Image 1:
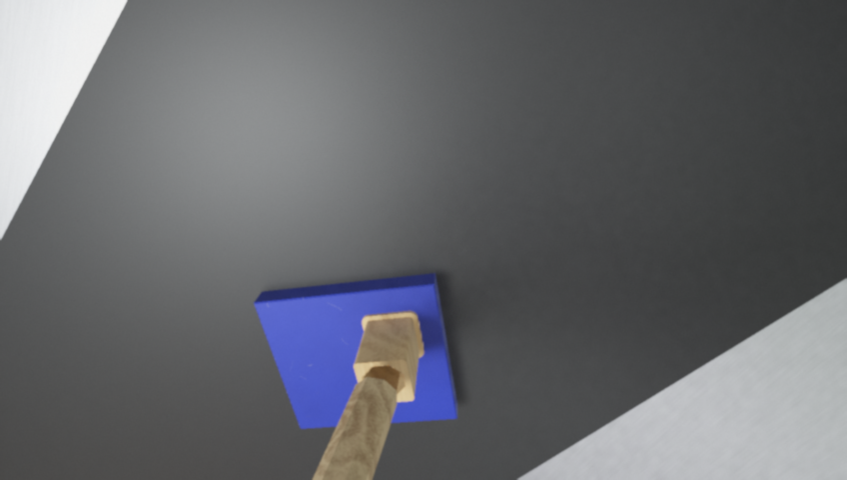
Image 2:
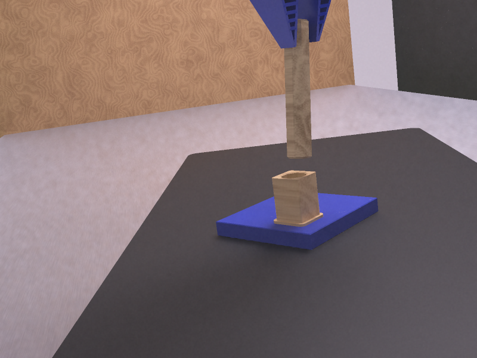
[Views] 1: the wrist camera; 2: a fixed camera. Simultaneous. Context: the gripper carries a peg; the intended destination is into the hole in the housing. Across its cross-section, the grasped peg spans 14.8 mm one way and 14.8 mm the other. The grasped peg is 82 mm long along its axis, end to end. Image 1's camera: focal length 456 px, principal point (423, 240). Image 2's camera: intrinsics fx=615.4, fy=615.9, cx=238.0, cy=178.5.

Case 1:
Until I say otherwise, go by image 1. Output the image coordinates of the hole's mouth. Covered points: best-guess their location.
(384, 382)

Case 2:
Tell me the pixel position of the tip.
(377, 391)

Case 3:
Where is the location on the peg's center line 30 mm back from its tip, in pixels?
(348, 466)

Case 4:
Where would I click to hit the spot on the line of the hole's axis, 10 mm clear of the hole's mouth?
(380, 402)

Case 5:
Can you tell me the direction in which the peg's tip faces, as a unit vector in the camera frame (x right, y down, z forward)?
[0.20, -0.45, 0.87]

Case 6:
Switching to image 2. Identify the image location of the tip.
(299, 157)

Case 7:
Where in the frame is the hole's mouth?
(293, 174)

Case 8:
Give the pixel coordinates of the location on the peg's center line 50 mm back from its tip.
(297, 74)

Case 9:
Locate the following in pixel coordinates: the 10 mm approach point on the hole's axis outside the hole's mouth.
(292, 159)

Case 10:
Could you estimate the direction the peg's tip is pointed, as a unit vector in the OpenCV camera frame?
[0.04, 0.99, 0.11]

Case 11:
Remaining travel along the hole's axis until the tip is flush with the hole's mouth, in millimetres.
11 mm

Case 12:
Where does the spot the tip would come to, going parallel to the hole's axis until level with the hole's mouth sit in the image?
(301, 175)

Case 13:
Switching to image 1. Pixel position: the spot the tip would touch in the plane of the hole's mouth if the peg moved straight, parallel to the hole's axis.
(382, 370)

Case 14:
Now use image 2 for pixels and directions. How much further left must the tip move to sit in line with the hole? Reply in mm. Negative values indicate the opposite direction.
5

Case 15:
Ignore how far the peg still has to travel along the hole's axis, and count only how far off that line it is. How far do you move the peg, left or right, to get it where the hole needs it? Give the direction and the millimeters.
5 mm left

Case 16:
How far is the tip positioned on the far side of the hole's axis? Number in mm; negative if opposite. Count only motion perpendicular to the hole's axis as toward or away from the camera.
-4

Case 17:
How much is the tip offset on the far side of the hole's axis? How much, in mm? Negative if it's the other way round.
-4

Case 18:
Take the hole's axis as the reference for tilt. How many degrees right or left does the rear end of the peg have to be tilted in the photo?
5° left.

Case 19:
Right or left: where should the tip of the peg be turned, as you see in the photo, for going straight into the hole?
right

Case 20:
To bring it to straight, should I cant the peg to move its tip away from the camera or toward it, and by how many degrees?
Tip away from the camera, 7°

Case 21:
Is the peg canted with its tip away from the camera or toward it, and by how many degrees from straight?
Tip toward the camera, 7°
